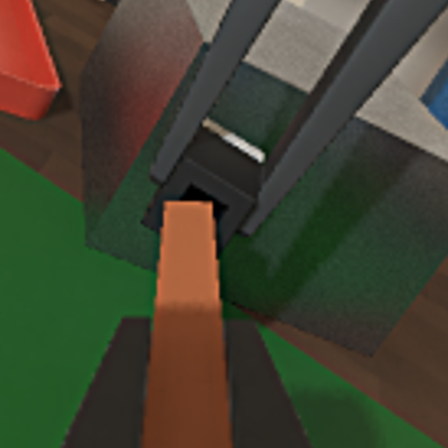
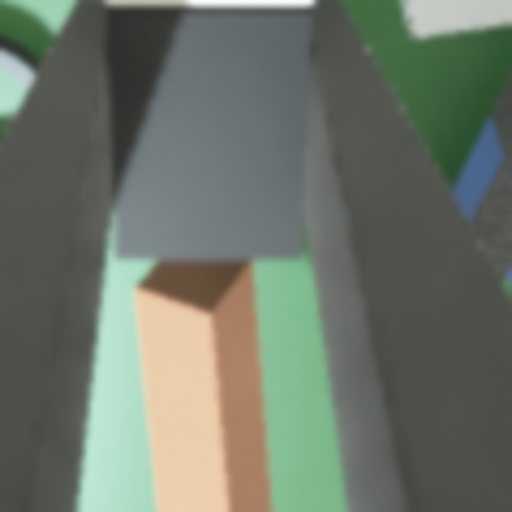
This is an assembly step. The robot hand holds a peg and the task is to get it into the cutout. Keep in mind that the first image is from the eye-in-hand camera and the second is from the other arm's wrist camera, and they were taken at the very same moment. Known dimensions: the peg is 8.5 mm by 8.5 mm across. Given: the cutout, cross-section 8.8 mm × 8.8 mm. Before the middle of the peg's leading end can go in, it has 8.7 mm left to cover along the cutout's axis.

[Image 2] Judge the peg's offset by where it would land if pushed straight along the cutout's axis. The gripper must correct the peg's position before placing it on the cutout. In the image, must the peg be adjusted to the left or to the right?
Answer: To the right
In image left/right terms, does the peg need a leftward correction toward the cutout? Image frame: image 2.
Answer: No
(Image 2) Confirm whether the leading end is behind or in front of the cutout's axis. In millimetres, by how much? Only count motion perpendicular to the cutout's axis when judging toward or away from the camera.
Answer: 0.5 mm in front
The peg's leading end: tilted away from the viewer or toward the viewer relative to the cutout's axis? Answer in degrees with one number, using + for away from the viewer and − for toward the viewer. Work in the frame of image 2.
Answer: 5
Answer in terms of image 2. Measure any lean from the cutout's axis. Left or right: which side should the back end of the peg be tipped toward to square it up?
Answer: Left
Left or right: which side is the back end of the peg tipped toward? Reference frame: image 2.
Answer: Right
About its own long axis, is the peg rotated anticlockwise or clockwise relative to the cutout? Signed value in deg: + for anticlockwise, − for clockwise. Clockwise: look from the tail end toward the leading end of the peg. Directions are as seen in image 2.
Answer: 30
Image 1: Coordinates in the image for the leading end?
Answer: (187, 223)
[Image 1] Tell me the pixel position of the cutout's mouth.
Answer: (197, 212)
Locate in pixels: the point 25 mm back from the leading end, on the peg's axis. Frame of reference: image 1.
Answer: (187, 277)
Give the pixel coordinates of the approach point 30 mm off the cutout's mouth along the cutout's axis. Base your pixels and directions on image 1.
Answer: (177, 279)
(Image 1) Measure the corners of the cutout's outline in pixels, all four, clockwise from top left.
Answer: (190, 182), (229, 206), (205, 242), (166, 218)
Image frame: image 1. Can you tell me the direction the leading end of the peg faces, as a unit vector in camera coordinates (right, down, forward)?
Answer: [0.00, -0.20, 0.98]
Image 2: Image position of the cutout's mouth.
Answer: (207, 197)
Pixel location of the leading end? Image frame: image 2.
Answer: (194, 272)
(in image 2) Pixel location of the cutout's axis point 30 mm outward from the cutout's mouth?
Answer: (206, 429)
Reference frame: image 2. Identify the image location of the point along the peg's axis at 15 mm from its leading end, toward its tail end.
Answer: (206, 399)
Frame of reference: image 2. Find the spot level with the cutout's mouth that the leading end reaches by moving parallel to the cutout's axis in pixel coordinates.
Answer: (194, 201)
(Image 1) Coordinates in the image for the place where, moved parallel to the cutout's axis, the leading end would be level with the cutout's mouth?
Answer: (193, 207)
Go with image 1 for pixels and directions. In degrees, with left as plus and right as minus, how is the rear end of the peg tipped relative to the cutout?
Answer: -6°
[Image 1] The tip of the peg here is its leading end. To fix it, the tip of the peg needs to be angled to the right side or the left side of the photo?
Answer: It needs to be angled to the right side.
